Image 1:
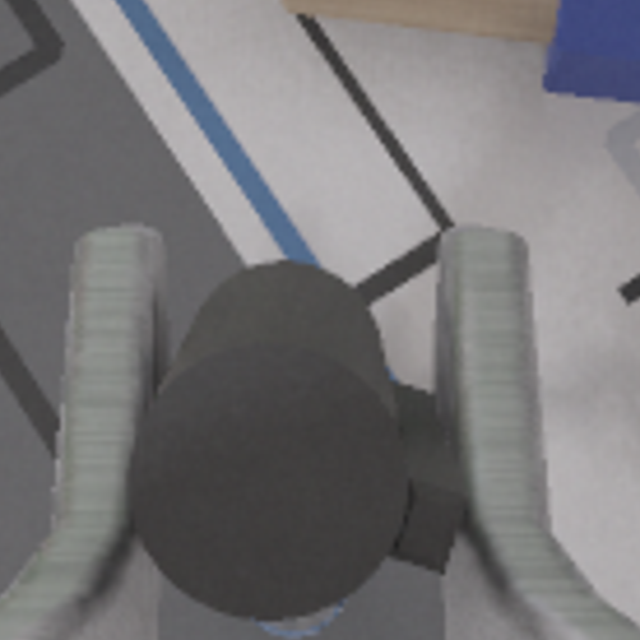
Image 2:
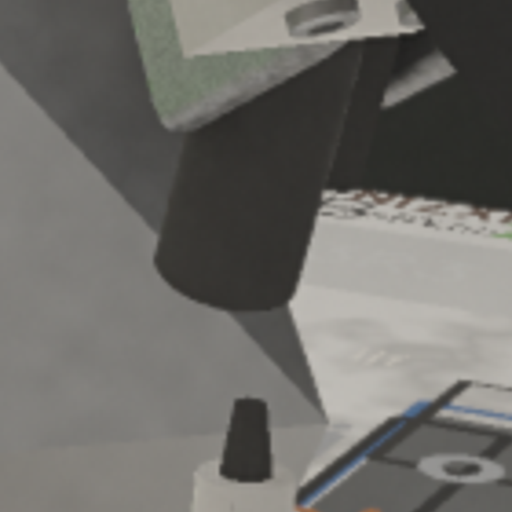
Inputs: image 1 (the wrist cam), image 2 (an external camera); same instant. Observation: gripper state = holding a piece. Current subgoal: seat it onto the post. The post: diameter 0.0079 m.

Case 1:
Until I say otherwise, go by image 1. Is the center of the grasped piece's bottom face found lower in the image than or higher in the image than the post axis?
Higher
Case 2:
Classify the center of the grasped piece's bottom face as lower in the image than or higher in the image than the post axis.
Higher
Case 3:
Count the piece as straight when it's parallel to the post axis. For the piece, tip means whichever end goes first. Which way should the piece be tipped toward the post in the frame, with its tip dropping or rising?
dropping
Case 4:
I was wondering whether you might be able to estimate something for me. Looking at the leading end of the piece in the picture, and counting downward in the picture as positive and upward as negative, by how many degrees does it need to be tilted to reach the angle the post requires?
+17°
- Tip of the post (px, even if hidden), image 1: (288, 454)
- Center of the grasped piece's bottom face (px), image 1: (285, 358)
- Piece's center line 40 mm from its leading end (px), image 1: (268, 482)
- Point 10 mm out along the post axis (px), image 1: (287, 428)
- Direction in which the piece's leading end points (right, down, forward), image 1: [0.01, -0.09, 1.00]
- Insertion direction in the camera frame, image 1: [0.00, 0.21, 0.98]
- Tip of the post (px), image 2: (250, 402)
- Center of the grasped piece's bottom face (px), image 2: (224, 275)
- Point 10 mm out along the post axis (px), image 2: (260, 270)
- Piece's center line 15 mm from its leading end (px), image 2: (272, 95)
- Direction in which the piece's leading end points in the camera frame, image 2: [-0.14, 0.82, 0.56]
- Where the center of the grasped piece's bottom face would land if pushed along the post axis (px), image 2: (217, 387)
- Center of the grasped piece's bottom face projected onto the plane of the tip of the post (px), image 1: (286, 384)
